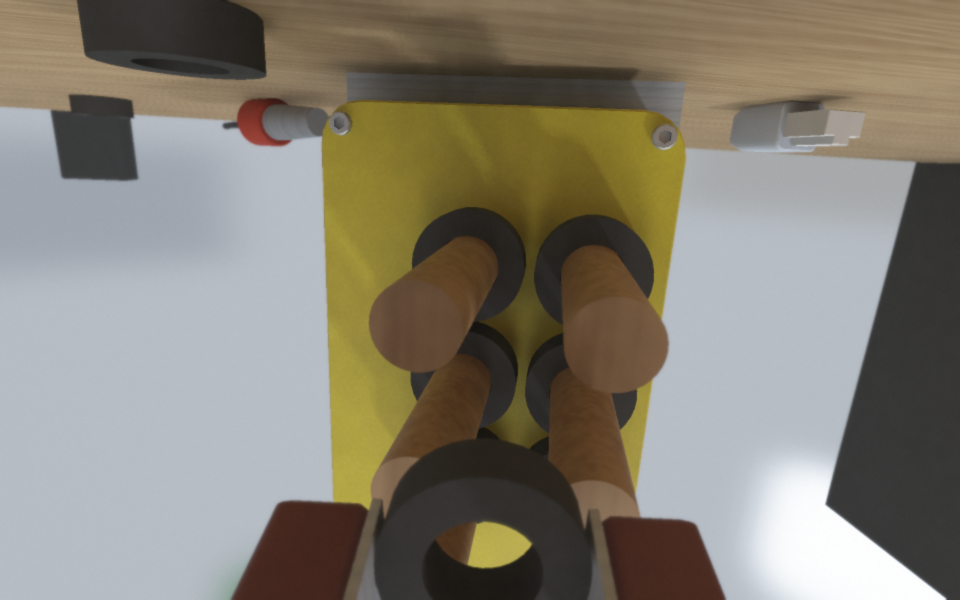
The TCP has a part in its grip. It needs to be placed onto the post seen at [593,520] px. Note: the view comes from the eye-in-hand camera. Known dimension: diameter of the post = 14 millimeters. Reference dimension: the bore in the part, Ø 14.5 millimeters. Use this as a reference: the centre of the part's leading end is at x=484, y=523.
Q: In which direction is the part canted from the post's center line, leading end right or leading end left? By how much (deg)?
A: left, 6 degrees
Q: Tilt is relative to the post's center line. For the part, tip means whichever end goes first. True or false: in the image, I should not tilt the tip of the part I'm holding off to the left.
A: True
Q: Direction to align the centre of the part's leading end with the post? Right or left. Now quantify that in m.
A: right, 0.015 m
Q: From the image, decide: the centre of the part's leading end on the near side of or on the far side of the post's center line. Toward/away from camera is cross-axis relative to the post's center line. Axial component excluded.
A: near side
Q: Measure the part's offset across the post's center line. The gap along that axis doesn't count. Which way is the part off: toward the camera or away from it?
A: Toward the camera, 5 mm.
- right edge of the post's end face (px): x=640, y=525
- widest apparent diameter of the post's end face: 94 px
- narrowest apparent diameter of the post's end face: 78 px
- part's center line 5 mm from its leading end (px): x=483, y=550
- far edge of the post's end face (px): x=590, y=559
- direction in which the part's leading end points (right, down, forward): [0.03, -0.25, 0.97]
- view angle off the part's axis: 39 degrees
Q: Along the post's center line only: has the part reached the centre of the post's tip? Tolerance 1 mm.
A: no
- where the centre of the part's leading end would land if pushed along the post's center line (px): x=492, y=481
